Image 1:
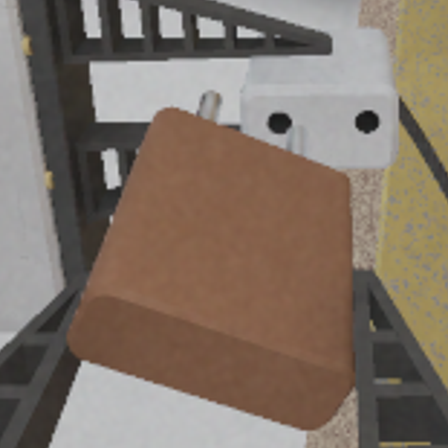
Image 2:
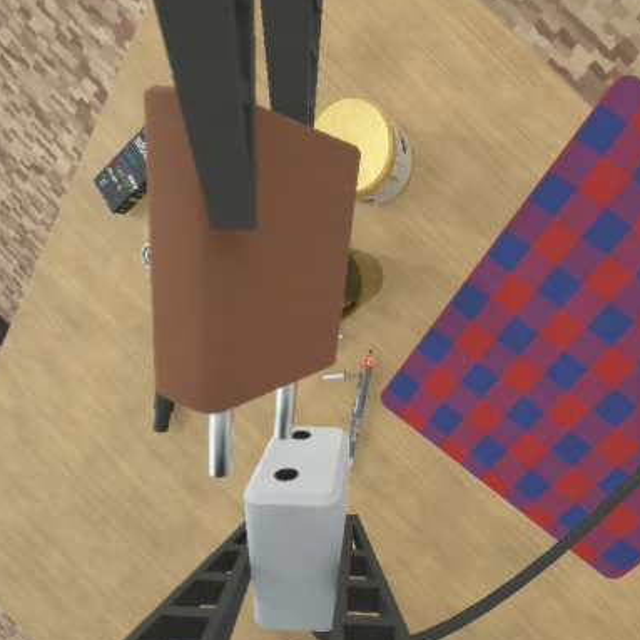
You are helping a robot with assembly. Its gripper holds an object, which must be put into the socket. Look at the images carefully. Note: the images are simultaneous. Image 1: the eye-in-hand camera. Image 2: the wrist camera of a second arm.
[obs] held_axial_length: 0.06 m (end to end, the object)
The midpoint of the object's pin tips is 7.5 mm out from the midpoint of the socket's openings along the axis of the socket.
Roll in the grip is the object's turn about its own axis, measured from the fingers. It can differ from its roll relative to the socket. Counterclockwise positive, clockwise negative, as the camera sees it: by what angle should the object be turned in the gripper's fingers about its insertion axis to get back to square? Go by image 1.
26°

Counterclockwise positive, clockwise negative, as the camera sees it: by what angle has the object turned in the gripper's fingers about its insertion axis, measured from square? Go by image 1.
-26°

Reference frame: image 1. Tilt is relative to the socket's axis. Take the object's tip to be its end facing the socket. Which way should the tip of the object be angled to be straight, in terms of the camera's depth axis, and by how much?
Away from the camera, 7°
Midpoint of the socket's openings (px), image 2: (294, 453)
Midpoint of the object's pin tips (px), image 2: (254, 453)
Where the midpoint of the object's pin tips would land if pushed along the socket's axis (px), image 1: (258, 100)
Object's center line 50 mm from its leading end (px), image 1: (222, 306)

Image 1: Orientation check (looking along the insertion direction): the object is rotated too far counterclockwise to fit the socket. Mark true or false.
False

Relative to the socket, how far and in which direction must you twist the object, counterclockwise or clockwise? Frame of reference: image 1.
Twist it 26° counterclockwise.
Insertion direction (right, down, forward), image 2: [-0.02, 0.93, 0.35]
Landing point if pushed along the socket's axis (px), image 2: (256, 484)
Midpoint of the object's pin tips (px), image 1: (255, 115)
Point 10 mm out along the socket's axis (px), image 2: (292, 415)
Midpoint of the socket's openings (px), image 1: (323, 122)

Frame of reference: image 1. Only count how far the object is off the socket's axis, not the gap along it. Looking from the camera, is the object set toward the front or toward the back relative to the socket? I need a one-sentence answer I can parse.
It is set toward the front.

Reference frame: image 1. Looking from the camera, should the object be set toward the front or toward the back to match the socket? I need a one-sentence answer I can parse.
It should be set toward the back.

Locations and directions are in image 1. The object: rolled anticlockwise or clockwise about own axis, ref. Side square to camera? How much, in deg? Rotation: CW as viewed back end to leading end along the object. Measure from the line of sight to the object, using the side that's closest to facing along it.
Clockwise, 14°
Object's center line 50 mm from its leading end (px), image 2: (268, 193)

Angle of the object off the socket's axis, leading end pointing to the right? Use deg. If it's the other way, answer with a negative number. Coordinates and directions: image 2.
-7

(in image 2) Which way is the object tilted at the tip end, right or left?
Left
